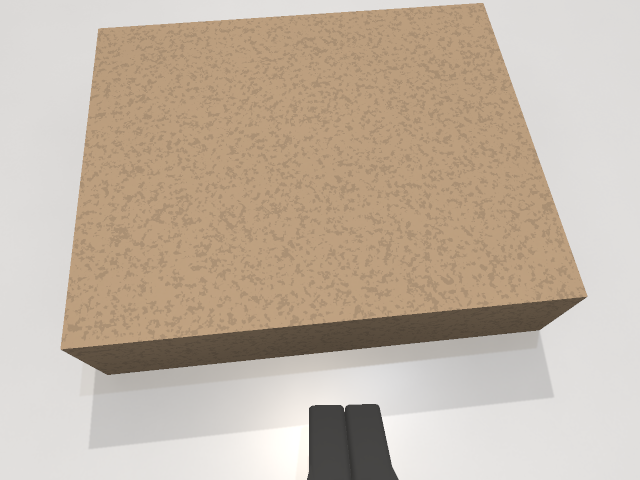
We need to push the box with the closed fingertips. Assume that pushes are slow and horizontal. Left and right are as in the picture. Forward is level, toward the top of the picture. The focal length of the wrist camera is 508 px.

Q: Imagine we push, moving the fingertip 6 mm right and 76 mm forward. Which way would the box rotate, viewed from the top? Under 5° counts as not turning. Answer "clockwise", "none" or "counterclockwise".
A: counterclockwise
